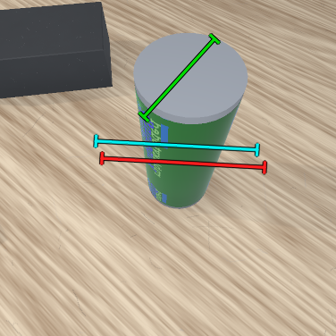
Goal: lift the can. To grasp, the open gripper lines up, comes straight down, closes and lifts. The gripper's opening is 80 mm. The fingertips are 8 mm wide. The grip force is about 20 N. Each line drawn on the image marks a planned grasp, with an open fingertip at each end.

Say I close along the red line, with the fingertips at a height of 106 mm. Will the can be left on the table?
Yes.
